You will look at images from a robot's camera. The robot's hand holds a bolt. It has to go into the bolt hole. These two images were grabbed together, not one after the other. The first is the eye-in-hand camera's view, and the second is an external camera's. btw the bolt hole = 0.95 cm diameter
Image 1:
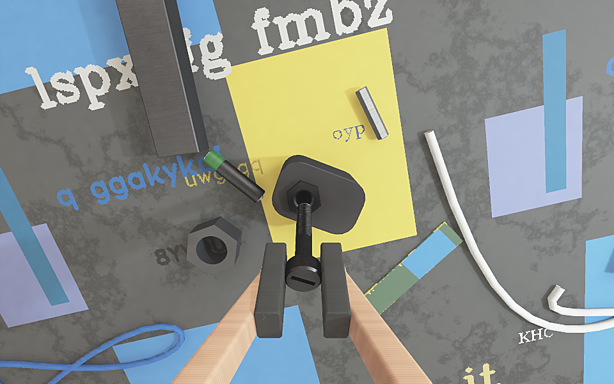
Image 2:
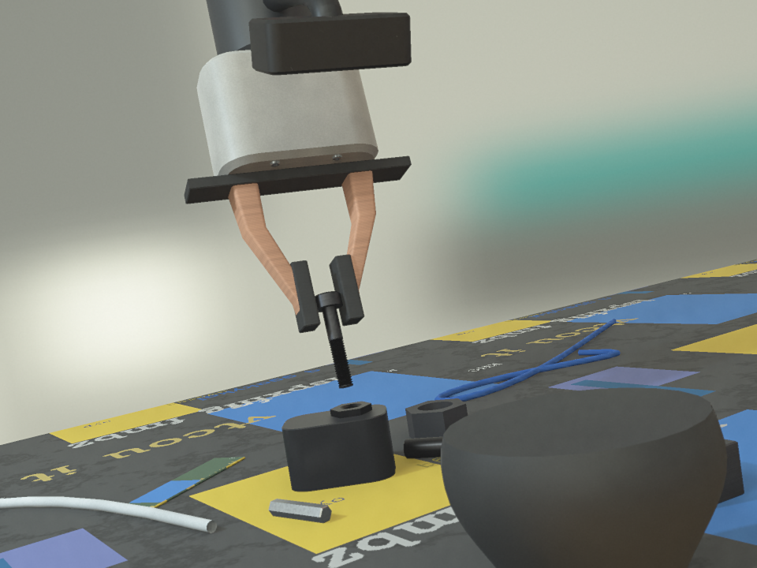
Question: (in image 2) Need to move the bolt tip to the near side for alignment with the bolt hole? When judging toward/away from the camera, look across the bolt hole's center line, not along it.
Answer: Yes
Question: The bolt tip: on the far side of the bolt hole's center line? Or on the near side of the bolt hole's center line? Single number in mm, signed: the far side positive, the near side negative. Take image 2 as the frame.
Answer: 2.0
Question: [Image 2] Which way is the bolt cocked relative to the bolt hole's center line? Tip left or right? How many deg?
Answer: Right, 3°
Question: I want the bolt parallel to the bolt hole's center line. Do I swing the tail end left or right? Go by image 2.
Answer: Right
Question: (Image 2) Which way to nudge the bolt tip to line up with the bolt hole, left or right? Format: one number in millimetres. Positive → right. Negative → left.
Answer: 0.6
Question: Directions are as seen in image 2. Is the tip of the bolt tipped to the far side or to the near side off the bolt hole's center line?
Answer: Near side
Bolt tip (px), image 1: [304, 208]
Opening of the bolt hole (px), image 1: [303, 199]
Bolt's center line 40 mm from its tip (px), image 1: [303, 262]
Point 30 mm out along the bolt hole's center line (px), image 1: [304, 216]
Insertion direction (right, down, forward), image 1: [-0.03, -0.25, 0.97]
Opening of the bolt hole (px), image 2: [350, 406]
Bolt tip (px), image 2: [346, 386]
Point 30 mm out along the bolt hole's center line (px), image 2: [341, 348]
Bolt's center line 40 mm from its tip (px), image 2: [329, 312]
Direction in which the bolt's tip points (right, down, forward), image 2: [0.22, 0.95, -0.23]
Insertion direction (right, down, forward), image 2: [0.15, 0.99, 0.07]
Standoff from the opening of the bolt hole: 9.9 mm
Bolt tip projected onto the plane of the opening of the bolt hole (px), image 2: [349, 405]
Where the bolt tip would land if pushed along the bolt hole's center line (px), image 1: [303, 203]
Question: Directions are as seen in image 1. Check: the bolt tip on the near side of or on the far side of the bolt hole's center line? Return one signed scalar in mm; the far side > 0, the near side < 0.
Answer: 2.1
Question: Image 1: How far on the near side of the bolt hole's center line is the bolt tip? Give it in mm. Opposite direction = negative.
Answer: -2.1
